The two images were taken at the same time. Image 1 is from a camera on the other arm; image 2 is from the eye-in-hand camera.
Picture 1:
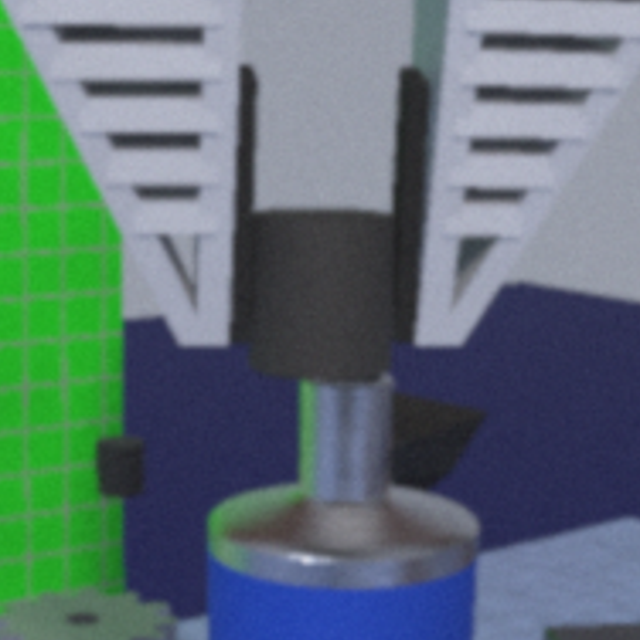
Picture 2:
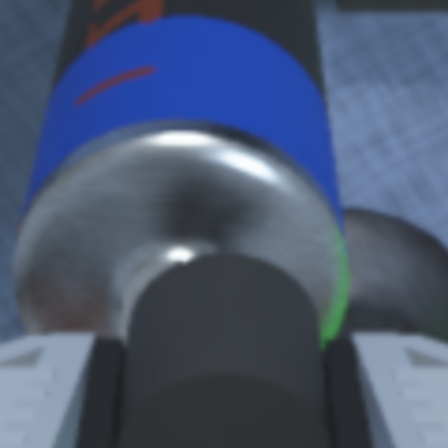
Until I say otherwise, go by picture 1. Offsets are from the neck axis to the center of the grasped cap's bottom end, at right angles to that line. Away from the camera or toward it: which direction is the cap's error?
Toward the camera.
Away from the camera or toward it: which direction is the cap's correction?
Away from the camera.
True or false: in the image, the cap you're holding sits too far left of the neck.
True
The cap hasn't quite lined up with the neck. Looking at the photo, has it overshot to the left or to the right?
It has overshot to the left.
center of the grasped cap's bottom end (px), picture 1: (320, 367)
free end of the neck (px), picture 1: (347, 377)
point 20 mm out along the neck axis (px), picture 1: (350, 203)
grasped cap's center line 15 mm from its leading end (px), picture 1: (322, 231)
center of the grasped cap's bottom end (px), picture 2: (224, 332)
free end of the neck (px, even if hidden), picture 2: (175, 391)
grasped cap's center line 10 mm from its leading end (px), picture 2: (224, 405)
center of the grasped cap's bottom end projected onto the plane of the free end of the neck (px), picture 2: (224, 315)
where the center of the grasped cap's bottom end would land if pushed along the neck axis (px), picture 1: (319, 390)
